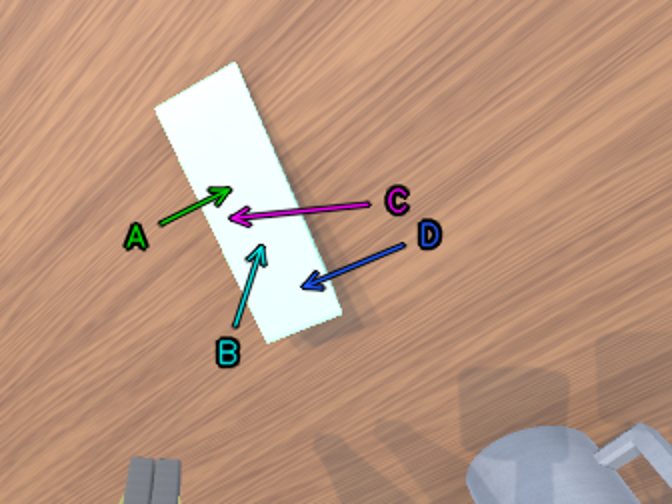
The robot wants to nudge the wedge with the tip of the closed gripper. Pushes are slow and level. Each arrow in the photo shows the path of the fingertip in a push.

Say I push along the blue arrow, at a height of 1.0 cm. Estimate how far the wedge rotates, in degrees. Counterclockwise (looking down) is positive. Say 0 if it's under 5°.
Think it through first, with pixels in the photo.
The push goes from (403, 245) to (304, 286).
In the photo, it goes mostly left.
The center of mass is at (265, 237).
The push's line passes below the center of mass.
Pushing left, below the center of mass, turns it clockwise.
Answer: -20
